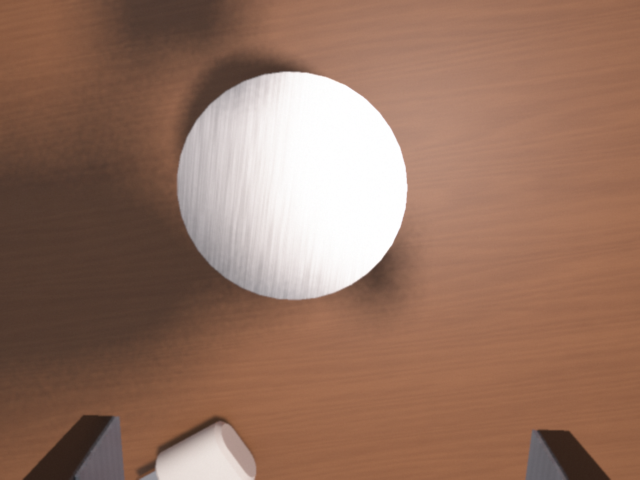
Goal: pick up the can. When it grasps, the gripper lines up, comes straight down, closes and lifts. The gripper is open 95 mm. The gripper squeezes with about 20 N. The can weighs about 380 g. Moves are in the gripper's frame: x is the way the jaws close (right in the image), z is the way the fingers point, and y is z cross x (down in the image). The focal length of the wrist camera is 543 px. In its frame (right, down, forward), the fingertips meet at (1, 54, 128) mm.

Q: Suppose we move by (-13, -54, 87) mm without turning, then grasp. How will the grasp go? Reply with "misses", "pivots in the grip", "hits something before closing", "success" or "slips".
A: success
